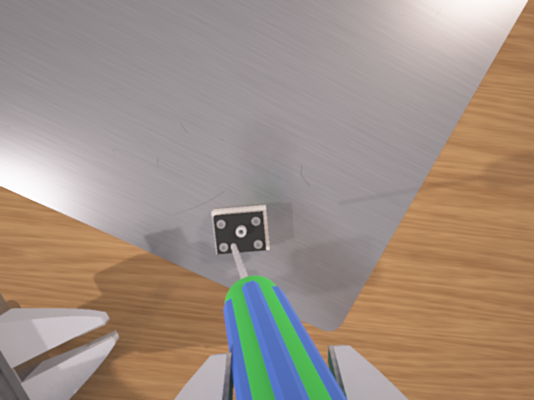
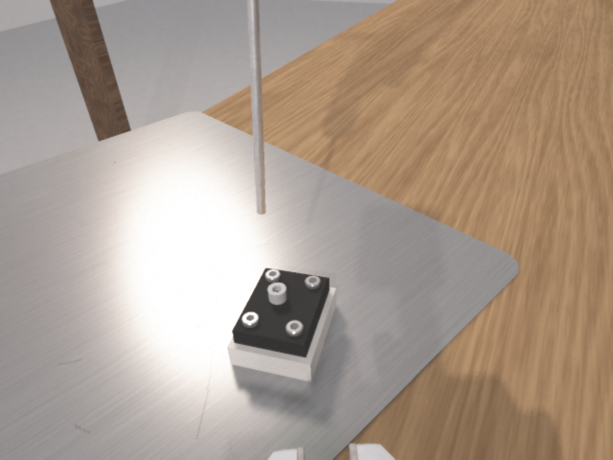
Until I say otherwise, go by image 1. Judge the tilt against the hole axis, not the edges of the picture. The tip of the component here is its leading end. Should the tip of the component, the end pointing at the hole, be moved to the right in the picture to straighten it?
Yes
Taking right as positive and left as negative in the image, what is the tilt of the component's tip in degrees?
-11°
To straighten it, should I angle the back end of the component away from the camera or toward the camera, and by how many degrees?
Away from the camera, 5 degrees
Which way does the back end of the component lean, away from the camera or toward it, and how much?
Toward the camera, 5 degrees.
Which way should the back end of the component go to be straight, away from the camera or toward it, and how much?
Away from the camera, 5 degrees.
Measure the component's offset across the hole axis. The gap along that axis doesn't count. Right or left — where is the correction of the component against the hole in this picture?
Right
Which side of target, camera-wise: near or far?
Near.
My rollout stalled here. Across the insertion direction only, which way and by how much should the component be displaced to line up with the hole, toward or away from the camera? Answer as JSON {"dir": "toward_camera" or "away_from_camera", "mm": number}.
{"dir": "away_from_camera", "mm": 1.1}
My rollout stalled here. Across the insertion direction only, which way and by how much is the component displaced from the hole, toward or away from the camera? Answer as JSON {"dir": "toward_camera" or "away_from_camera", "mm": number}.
{"dir": "toward_camera", "mm": 1.1}
